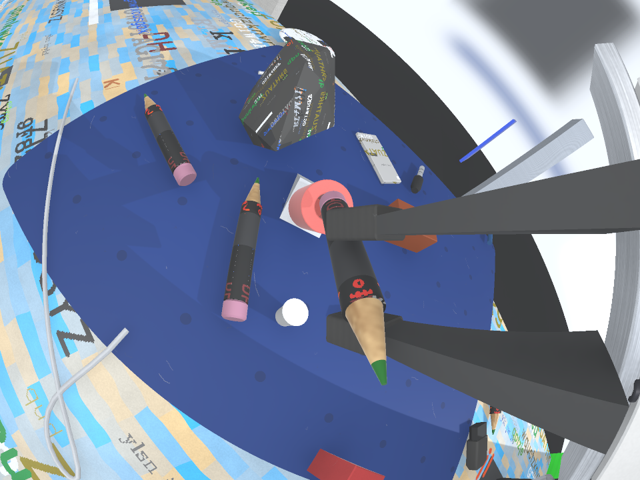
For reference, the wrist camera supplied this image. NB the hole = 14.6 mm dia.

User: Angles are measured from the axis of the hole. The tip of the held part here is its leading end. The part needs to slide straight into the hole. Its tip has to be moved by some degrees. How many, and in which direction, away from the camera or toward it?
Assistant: 12.6 degrees, toward the camera.
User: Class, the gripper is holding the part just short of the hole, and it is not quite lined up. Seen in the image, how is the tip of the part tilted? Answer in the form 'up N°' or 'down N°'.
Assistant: up 27.6°
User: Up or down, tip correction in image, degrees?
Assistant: Down 27.6°
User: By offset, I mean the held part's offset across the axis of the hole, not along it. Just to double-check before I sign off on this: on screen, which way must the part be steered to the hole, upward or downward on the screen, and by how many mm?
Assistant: Downward, 2.3 mm
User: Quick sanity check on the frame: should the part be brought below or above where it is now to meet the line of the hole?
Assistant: Below
